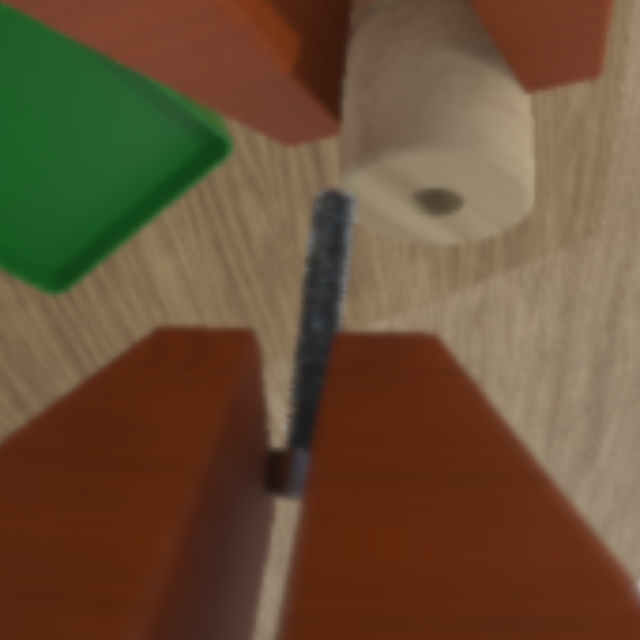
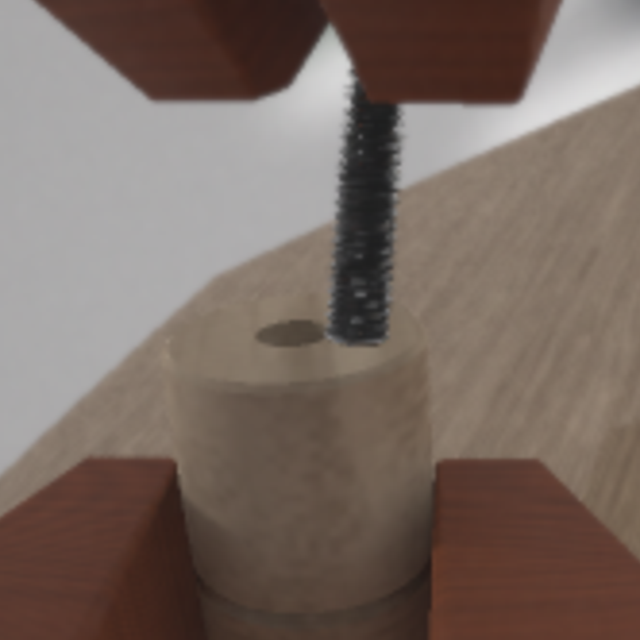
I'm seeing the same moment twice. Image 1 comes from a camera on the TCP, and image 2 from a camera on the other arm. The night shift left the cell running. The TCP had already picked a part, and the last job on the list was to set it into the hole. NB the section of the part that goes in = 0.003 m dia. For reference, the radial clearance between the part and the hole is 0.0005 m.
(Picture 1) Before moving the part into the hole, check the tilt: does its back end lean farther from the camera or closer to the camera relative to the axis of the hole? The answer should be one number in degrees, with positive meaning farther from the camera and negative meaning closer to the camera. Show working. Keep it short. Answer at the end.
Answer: Tip at (335, 196)
10 mm back along its center line: (317, 342)
If it were straight, that would be at (326, 337)
The difference has a component of 7.5 px farther from the camera
At about 5.64 px/mm, that's 7.5 / 5.64 = 1.3 mm
Its back end leans asin(1.3 / 10) = 7° that way, so its tip points closer to the camera
=> 7

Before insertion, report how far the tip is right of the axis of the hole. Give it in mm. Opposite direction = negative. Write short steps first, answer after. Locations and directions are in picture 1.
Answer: Tip at (335, 196), hole at (435, 202)
Gap along the axis ≈ 2.2 mm
Pushed straight in, it lands at (338, 167)
Its miss has a component of 99.1 px left
Scale that way ≈ 14.36 px/mm
Offset = 99.1 / 14.36 = 6.9 mm
=> -6.9

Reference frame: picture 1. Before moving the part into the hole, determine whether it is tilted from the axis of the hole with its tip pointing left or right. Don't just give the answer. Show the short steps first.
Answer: Tip at (335, 196)
10 mm back along its center line: (317, 342)
If it were straight, that would be at (326, 337)
The difference has a component of 9.6 px left
At about 15.94 px/mm, that's 9.6 / 15.94 = 0.6 mm
Its back end leans asin(0.6 / 10) = 3° that way, so its tip points right
=> right

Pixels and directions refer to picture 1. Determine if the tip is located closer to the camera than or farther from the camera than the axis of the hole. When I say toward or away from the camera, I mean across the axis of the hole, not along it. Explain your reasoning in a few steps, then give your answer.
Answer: Picture 1: tip at (335, 196), hole at (435, 202)
Picture 2: tip at (356, 338), hole at (293, 333)
Let g be the gap along the axis, d the offset away from picture 1's camera, and s the offset to the right in picture 1
s ≈ -6.9 mm
In picture 1 it looks -0.3 mm out along the axis: 0.88 g + 0.48 d + 0.03 s = -0.3
In picture 2 it looks 2.9 mm across the axis (right is positive): 0.61 d - 0.79 s = 2.9
Solving: g = 2.2 mm, d = -4.2 mm
=> closer
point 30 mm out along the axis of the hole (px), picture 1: (430, 635)
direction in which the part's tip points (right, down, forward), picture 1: [0.08, -0.92, 0.38]
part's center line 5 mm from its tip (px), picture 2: (364, 230)
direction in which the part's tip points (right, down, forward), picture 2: [-0.09, 0.97, 0.24]
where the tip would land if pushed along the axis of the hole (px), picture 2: (359, 383)

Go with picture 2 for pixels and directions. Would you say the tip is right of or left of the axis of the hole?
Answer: right

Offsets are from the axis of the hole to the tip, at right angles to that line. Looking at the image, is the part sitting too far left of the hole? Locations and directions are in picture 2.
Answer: No
